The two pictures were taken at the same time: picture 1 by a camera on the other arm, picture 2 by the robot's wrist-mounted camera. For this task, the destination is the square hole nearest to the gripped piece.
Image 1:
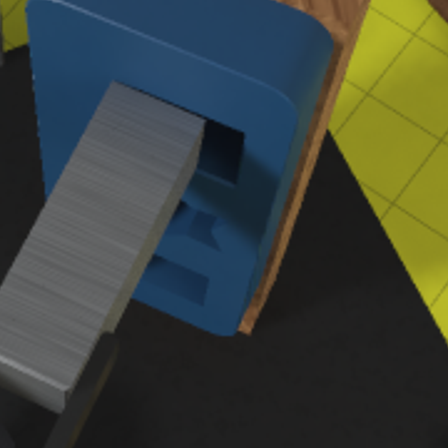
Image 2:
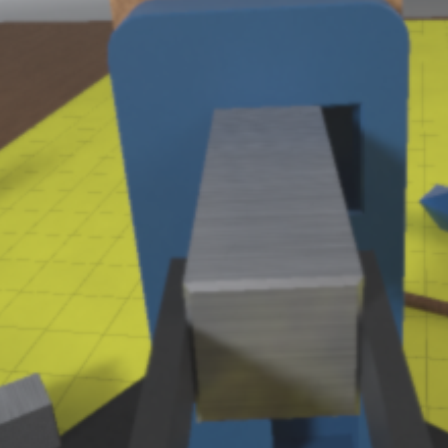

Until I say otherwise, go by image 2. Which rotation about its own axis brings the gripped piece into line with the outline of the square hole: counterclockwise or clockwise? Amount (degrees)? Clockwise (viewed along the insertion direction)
Counterclockwise, 1 degree
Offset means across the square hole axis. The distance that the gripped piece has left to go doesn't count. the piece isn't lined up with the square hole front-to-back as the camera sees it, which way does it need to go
back, away from the camera
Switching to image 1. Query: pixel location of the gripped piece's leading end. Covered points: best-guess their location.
(157, 122)
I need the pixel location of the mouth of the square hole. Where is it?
(187, 140)
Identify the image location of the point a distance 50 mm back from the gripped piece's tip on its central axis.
(64, 299)
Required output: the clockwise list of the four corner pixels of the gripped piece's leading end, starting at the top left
(117, 80), (203, 117), (195, 161), (114, 126)
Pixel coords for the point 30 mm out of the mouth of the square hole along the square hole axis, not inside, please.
(134, 244)
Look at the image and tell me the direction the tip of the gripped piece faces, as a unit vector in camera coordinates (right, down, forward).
[0.43, -0.85, 0.30]
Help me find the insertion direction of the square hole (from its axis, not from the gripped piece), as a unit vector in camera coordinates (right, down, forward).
[0.43, -0.85, 0.30]
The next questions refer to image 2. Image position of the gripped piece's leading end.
(268, 154)
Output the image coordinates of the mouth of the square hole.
(303, 164)
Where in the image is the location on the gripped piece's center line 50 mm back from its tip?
(273, 270)
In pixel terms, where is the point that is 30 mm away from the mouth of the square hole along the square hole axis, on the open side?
(312, 225)
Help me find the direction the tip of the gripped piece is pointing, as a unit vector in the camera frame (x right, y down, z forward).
[-0.04, -0.39, 0.92]
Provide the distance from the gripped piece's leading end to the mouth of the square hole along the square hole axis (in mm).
0 mm
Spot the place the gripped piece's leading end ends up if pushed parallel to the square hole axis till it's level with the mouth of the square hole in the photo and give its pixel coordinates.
(268, 154)
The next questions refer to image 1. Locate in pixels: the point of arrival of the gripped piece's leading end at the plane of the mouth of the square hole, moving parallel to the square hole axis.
(157, 121)
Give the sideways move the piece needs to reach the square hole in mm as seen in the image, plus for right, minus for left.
+8 mm
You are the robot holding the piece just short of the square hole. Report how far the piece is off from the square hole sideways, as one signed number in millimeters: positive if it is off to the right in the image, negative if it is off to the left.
-8 mm
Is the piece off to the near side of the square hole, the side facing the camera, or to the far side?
near
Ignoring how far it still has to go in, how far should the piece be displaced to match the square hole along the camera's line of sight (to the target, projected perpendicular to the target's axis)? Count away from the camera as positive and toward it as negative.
+2 mm
